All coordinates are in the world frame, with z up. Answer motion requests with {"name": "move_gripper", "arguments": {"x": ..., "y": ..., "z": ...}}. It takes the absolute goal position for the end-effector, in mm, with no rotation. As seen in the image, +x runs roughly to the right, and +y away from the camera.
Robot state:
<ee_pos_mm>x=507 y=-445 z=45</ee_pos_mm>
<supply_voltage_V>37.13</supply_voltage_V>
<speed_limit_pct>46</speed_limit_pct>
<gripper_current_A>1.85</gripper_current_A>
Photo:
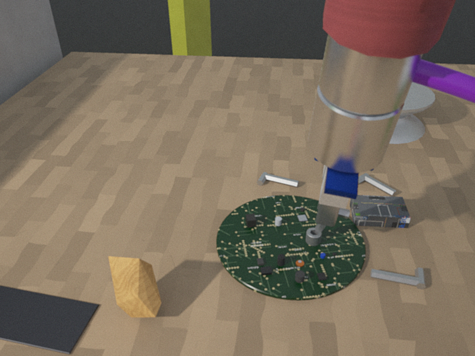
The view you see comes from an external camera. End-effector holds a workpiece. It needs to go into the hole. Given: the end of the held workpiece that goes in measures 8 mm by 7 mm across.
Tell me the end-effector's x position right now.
507

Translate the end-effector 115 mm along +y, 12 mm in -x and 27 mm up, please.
{"name": "move_gripper", "arguments": {"x": 495, "y": -330, "z": 72}}
